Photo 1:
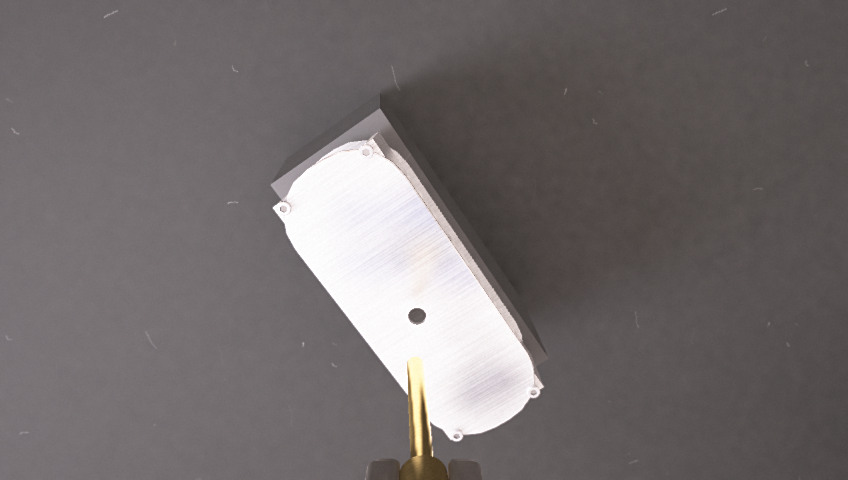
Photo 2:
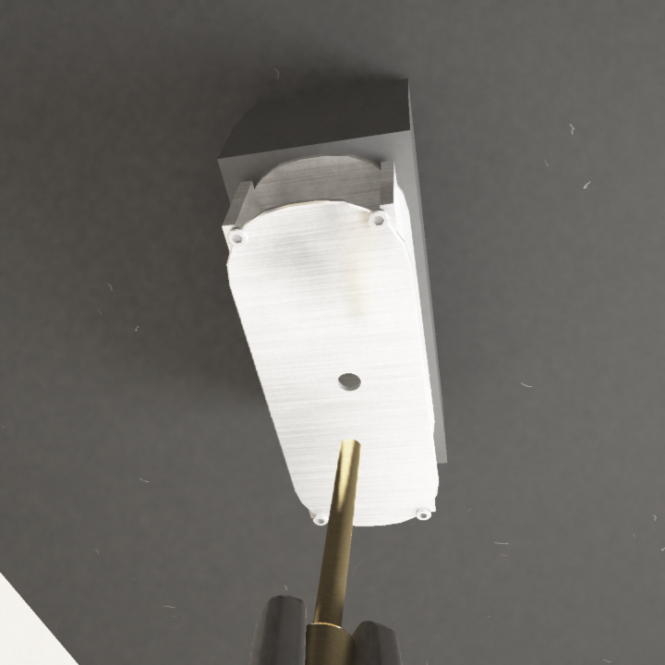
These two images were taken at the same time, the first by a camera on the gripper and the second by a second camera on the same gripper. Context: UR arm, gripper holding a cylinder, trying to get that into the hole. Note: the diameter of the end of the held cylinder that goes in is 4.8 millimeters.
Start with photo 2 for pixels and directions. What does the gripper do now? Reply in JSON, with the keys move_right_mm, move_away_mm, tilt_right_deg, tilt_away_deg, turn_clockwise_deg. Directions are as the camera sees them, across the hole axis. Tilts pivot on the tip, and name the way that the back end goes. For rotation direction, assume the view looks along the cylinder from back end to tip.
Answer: {"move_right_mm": -1.5, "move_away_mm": 3.0, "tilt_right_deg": 3, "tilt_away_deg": 1, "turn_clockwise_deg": 0}
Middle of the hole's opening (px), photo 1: x=417, y=316
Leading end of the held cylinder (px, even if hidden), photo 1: x=415, y=363
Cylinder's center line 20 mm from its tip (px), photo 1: x=418, y=403
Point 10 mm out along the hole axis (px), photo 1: x=416, y=330
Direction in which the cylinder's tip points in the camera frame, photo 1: [-0.05, -0.29, 0.96]
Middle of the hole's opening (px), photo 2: x=349, y=382
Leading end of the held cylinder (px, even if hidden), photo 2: x=350, y=445
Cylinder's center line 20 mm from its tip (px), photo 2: x=341, y=517
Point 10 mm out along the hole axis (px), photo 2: x=347, y=409
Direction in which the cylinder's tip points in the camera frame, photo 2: [0.12, -0.59, 0.80]
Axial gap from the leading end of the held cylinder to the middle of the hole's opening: 24.3 mm
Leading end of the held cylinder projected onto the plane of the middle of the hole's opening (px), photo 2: x=355, y=373
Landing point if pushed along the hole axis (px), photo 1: x=416, y=325
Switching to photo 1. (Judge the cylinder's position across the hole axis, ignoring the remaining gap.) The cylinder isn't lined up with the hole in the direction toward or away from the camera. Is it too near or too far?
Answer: Too far
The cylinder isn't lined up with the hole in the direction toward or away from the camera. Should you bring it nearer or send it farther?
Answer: Nearer
